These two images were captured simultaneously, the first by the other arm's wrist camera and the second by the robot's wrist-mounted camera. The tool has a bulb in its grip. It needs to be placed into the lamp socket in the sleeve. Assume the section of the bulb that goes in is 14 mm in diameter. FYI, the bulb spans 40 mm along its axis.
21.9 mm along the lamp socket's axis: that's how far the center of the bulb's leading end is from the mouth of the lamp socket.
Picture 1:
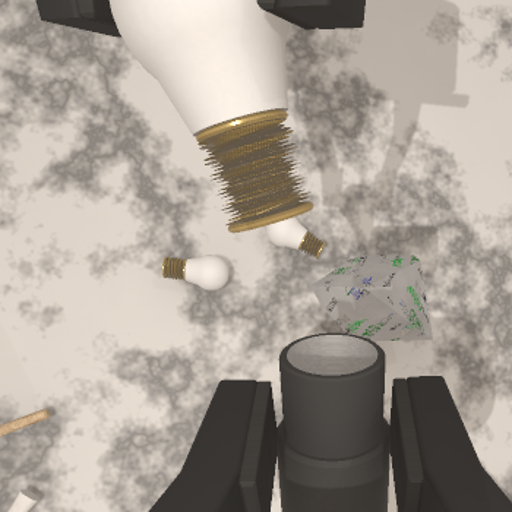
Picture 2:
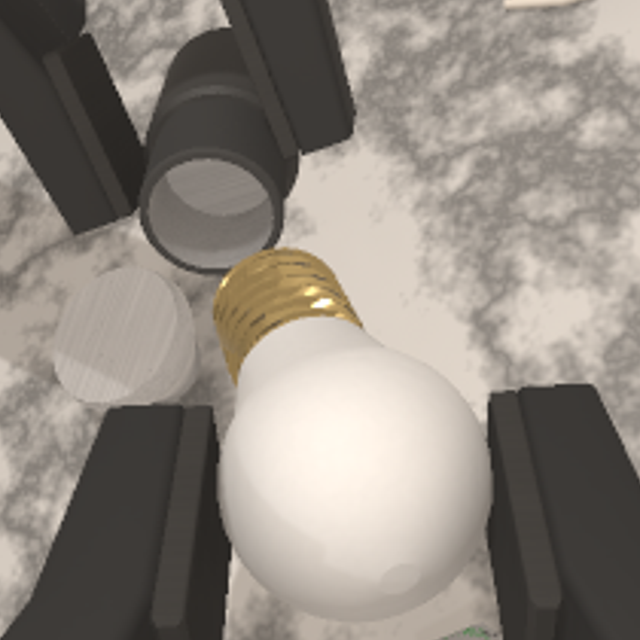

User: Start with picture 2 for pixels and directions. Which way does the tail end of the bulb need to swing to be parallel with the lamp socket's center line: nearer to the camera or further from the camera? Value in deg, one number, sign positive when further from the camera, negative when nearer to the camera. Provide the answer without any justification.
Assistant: 3
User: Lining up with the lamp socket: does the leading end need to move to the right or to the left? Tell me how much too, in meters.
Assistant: Left, 0.0084 m
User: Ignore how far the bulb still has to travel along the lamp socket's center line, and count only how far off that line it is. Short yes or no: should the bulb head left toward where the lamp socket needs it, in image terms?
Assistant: Yes
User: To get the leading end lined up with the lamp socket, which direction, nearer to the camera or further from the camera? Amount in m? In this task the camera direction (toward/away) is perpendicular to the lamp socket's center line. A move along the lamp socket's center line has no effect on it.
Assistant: Further, 0.0032 m
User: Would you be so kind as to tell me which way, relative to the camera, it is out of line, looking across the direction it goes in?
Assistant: Toward the camera
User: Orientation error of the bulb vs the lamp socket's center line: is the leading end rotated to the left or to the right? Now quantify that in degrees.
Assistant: Left, 16 deg
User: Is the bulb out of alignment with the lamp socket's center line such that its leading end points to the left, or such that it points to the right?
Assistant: Left
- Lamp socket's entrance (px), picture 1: (332, 353)
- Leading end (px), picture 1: (272, 220)
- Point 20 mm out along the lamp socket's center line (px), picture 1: (330, 234)
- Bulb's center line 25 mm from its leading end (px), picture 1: (213, 35)
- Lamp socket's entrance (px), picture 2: (211, 215)
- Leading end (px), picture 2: (275, 302)
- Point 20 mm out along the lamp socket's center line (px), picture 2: (194, 306)
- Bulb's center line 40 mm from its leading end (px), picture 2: (399, 578)
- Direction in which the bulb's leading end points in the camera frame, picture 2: [-0.30, -0.54, 0.78]
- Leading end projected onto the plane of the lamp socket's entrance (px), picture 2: (282, 203)
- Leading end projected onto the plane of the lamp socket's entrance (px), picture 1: (280, 350)
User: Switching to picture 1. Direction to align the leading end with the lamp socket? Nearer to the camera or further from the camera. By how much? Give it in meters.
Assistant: Nearer, 0.0021 m
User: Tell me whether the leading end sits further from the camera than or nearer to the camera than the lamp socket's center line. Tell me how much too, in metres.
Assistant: Further, 0.0021 m
